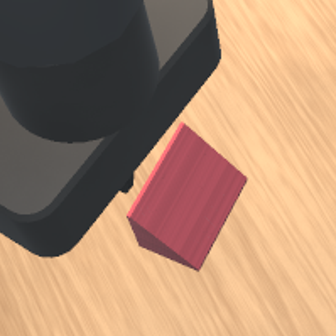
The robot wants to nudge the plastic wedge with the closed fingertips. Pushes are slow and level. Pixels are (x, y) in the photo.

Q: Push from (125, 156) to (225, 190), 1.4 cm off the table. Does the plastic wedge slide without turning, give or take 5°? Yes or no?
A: No
